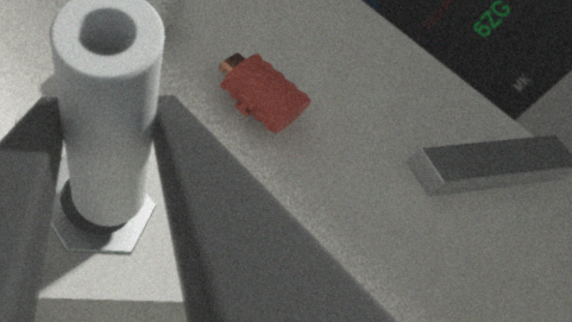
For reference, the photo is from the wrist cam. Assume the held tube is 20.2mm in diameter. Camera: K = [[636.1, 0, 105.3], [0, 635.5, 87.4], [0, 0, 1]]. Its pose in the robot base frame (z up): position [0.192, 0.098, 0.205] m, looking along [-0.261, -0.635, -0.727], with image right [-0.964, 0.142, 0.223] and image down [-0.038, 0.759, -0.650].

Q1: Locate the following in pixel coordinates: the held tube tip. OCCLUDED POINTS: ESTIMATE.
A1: (108, 190)
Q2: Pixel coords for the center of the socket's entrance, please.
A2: (96, 201)
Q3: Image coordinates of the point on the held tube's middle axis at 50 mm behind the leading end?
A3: (107, 93)
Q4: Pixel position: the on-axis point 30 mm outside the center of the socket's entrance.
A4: (122, 137)
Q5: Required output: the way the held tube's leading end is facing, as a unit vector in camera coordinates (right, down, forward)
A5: [0.01, 0.53, 0.85]
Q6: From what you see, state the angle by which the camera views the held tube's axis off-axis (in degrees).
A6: 23 deg
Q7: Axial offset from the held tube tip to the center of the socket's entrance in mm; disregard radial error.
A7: 7.5 mm
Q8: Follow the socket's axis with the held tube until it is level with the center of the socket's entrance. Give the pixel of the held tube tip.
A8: (102, 204)
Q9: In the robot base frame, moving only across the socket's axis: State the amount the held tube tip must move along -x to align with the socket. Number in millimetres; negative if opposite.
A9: -1.6
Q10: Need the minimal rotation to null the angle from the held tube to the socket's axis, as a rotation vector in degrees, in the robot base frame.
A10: [8, -15, 0]
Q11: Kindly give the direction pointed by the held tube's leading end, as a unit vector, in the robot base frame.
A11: [-0.25, -0.14, -0.96]
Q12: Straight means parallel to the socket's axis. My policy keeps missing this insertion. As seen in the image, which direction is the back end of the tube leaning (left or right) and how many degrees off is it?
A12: Left, 9 degrees
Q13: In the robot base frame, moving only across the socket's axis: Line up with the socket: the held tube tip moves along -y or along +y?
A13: -y
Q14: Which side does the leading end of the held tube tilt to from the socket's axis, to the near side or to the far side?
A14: Far side
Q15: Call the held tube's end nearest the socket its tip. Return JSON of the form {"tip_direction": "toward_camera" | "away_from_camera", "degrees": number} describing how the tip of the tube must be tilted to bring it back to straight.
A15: {"tip_direction": "toward_camera", "degrees": 14}
